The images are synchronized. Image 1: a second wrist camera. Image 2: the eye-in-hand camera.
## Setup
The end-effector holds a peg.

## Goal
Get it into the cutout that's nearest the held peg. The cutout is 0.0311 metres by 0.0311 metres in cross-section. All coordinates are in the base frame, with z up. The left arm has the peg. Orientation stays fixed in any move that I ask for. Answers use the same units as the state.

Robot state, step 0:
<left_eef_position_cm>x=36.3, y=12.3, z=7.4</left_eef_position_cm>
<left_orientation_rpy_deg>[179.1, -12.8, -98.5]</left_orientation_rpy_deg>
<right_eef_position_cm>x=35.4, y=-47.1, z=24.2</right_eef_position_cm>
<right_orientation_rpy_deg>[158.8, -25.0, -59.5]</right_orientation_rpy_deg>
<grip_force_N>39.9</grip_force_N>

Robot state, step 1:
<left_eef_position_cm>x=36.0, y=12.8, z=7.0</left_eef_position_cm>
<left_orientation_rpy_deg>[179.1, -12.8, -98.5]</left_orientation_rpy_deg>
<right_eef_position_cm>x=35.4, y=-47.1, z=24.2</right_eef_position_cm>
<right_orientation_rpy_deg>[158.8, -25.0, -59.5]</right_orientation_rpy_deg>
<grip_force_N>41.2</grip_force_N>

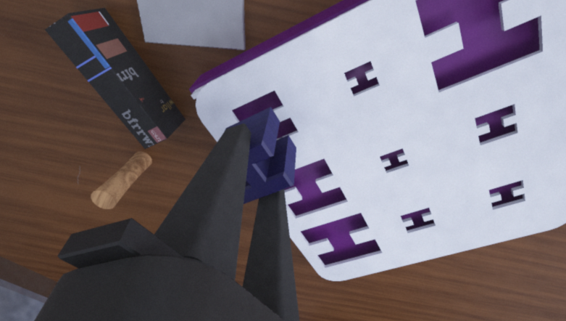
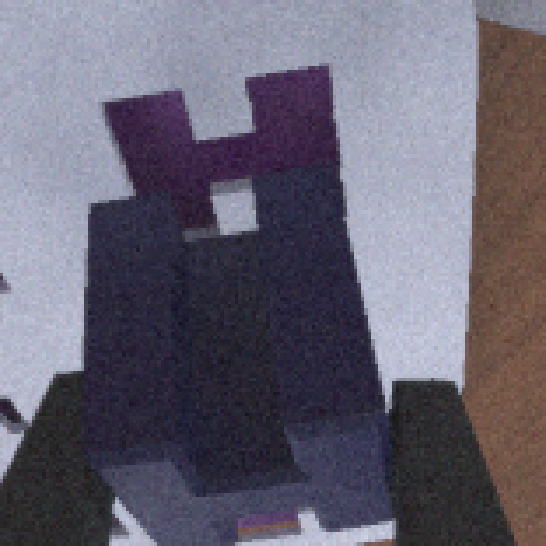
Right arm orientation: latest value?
[158.8, -25.0, -59.5]
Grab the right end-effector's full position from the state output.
x=35.4, y=-47.1, z=24.2
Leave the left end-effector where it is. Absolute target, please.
x=36.0, y=12.8, z=7.0
